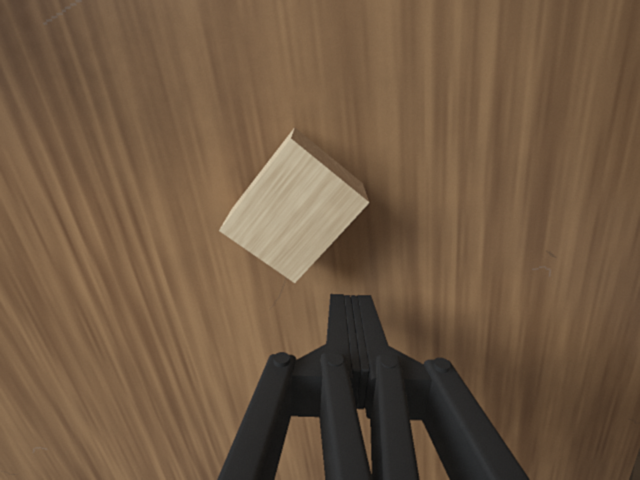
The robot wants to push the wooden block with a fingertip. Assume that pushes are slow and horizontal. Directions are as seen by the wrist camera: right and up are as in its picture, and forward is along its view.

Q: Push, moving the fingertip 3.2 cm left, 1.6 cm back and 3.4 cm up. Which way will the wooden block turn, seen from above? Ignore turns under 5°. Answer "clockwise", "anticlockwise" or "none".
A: clockwise

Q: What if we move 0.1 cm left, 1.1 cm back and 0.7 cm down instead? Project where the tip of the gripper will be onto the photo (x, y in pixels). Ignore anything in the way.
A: (348, 336)
